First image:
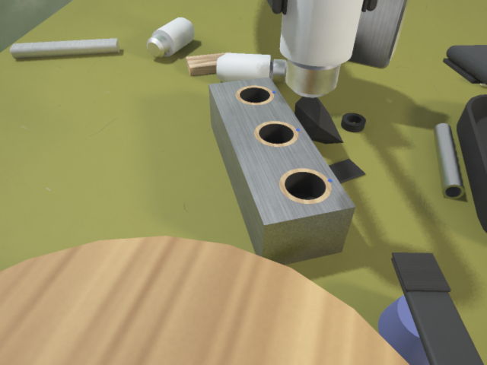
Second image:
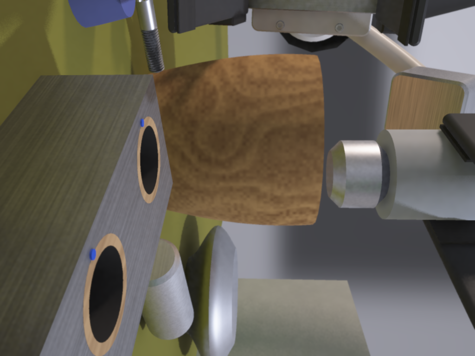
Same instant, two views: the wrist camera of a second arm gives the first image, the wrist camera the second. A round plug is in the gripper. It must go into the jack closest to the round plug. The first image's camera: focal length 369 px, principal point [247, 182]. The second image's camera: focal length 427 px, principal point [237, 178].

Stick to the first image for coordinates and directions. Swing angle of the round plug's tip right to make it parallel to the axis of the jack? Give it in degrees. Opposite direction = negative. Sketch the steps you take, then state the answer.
Tip at [310, 88]
20 mm back along its center line: [318, 32]
If it were straight, that would be at [318, 32]
The difference has a component of 0.0 px left
At about 3.15 px/mm, that's 0.0 / 3.15 = 0.0 mm
Its back end leans asin(0.0 / 20) = 0° that way
Answer: 0
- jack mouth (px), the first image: [305, 185]
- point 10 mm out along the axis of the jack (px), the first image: [307, 168]
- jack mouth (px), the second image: [149, 160]
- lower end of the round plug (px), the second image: [329, 174]
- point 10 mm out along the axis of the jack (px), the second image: [186, 160]
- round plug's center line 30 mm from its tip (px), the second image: [445, 174]
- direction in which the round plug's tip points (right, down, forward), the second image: [-1.00, -0.01, 0.06]
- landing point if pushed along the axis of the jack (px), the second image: [151, 173]
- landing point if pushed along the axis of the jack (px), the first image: [296, 185]
